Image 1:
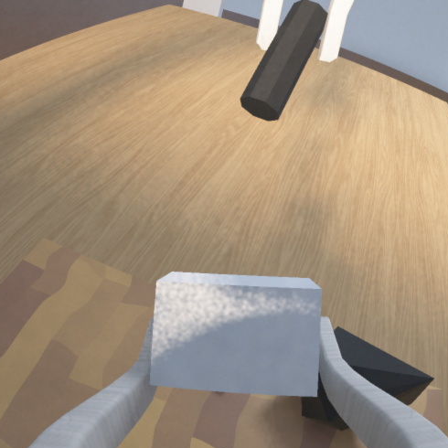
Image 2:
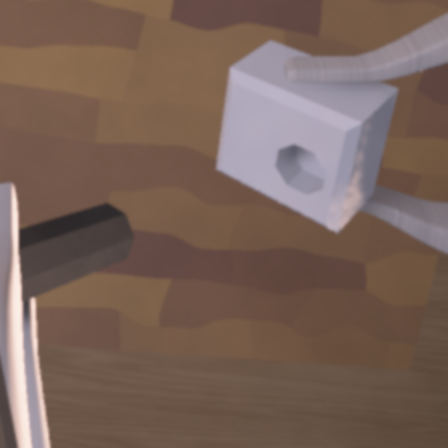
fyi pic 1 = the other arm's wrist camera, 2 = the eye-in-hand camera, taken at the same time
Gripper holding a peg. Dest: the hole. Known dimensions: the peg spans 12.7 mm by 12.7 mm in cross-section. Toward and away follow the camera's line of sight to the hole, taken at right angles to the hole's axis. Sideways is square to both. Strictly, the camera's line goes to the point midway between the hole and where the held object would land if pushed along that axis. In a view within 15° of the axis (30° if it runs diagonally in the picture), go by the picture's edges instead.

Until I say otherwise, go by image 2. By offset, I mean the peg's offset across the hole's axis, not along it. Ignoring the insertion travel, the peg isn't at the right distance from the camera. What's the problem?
It's too far from the camera.
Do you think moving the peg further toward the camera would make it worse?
No
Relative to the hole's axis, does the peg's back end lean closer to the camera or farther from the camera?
Closer
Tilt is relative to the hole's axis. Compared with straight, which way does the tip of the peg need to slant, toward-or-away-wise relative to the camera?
Toward the camera
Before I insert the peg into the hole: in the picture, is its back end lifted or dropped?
Lifted
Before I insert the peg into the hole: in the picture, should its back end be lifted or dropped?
Dropped
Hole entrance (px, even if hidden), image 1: (234, 280)
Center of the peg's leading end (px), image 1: (259, 109)
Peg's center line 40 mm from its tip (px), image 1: (306, 20)
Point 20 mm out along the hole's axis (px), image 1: (240, 198)
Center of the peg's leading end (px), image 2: (108, 233)
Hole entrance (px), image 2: (300, 169)
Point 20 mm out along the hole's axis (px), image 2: (260, 205)
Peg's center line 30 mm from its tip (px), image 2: (26, 262)
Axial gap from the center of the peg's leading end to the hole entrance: 5.58 cm
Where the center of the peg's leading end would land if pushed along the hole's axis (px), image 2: (237, 132)
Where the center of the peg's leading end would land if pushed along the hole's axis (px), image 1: (248, 289)
